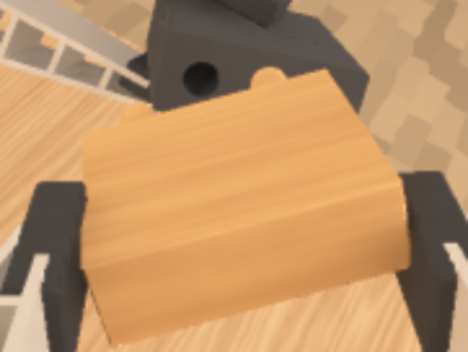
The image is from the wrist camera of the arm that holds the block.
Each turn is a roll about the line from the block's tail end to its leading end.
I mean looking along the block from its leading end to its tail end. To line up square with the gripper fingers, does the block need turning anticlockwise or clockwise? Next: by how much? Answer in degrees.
anticlockwise, 12°
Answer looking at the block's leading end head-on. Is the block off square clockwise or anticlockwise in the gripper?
clockwise
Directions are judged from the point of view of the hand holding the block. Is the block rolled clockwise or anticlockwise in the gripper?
anticlockwise
